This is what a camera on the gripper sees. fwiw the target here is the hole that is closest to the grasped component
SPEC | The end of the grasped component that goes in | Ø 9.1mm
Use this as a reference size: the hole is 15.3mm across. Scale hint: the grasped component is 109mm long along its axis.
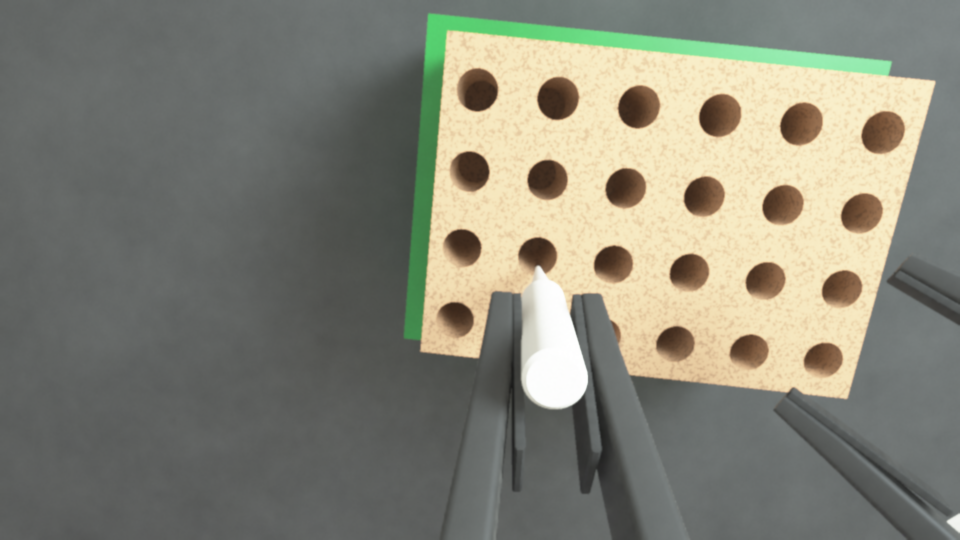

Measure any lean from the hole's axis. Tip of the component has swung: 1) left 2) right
2
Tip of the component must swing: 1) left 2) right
1
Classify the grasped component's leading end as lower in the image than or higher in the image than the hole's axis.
lower
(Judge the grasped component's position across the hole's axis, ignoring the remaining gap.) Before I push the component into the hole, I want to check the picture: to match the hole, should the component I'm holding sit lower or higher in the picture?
higher
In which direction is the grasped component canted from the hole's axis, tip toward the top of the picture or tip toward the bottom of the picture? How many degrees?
down, 1.5°
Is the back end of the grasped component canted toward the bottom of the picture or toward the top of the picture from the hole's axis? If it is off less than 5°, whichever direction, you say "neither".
neither
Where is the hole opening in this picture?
[537, 256]
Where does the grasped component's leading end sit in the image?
[537, 268]
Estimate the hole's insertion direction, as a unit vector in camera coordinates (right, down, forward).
[0.04, -0.23, 0.97]
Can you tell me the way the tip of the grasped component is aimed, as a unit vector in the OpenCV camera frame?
[0.07, -0.20, 0.98]
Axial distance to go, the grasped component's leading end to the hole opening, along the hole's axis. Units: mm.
Hard to tell from nearly end-on: roughly 0 to 7 mm. A look from the side would settle it.
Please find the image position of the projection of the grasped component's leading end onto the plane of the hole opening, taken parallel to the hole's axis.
[537, 266]
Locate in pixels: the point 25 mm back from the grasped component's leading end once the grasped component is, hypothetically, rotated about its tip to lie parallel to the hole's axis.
[542, 285]
